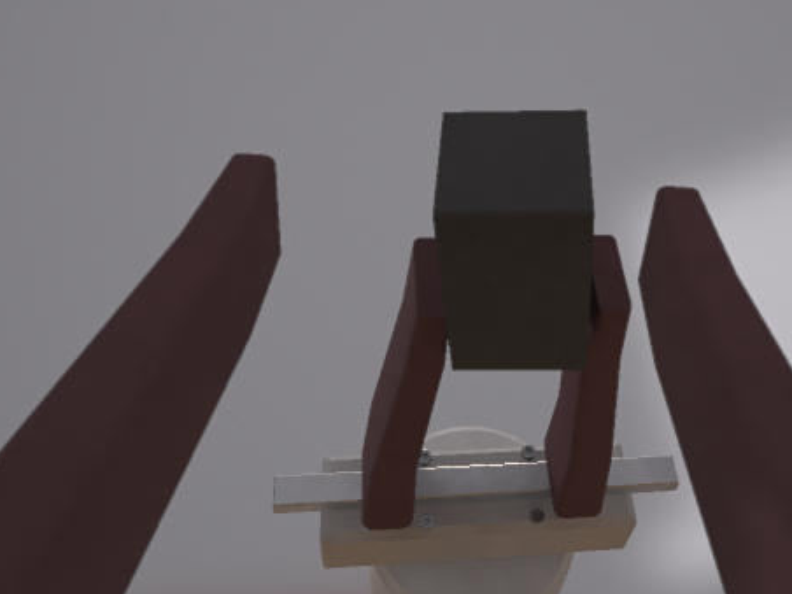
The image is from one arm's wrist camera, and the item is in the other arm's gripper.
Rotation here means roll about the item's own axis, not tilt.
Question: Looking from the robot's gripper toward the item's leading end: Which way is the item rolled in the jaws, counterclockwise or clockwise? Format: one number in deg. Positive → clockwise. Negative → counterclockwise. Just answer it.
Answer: -7
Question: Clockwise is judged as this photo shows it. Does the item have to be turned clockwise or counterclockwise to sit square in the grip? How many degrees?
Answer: 7° counterclockwise
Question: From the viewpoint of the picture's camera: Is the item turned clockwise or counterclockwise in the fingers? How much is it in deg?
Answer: 7° clockwise
